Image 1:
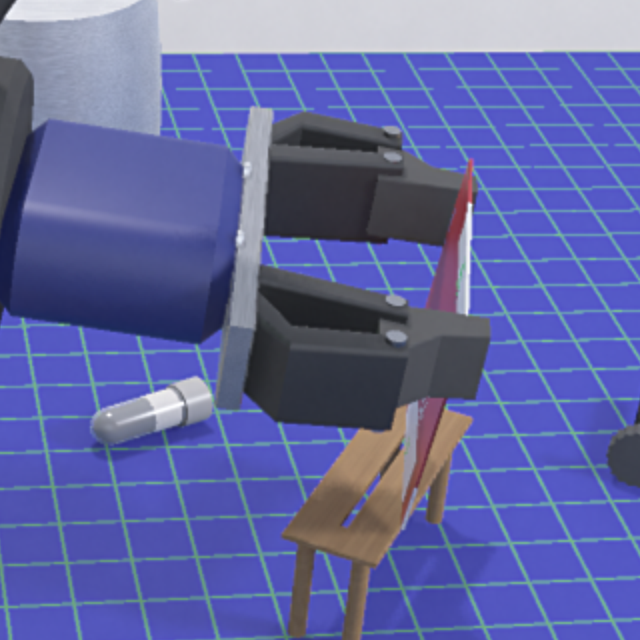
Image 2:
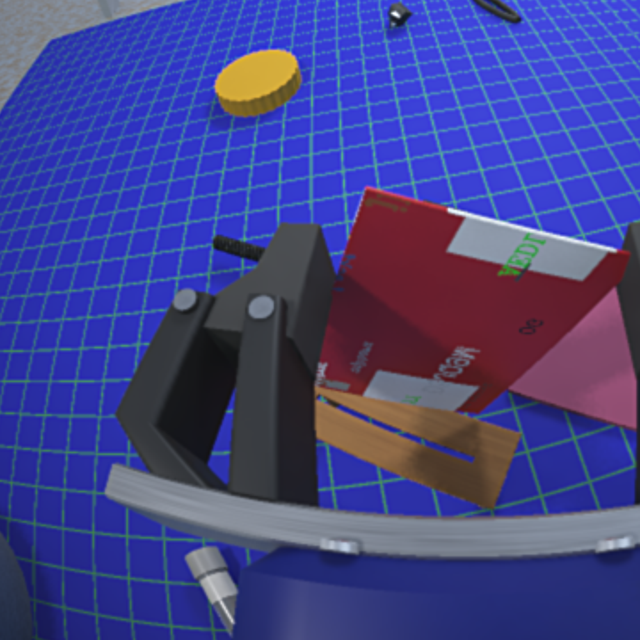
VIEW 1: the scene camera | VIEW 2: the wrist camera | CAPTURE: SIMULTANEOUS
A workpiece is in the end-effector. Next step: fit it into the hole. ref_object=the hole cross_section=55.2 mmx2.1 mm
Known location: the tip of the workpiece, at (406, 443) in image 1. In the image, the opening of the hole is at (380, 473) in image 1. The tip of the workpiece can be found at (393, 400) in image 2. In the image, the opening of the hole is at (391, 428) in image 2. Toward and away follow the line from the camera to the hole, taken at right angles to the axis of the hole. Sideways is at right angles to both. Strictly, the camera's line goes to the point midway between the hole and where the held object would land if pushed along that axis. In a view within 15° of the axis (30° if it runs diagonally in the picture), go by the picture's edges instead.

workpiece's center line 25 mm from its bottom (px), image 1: (422, 391)
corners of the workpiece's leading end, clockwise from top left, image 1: (408, 364), (411, 365), (404, 525), (400, 525)
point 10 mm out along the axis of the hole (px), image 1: (384, 443)
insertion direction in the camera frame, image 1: [-0.06, 0.85, 0.52]
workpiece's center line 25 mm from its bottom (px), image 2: (417, 369)
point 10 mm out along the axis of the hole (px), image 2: (385, 419)
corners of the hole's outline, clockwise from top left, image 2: (319, 393), (474, 456), (471, 462), (316, 398)
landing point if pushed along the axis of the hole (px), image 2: (400, 413)
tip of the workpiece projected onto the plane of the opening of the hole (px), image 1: (401, 481)

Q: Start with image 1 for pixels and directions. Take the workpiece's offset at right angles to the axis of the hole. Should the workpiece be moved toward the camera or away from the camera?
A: away from the camera

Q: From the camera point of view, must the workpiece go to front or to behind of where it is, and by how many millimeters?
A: To behind, 2.1 mm

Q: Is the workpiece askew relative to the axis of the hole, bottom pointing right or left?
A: left

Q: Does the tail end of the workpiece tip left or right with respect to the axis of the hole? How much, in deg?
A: 5° right

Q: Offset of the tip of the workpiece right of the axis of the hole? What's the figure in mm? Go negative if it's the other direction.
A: 5.8

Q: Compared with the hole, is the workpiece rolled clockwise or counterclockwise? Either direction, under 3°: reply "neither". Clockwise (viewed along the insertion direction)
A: counterclockwise

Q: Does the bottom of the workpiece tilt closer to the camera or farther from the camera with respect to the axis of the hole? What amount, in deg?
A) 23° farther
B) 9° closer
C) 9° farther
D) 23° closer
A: A

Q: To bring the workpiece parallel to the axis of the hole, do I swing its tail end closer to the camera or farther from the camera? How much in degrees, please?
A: 23° farther

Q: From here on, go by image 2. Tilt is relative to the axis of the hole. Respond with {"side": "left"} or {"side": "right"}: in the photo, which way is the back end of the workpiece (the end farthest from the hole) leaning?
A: {"side": "right"}
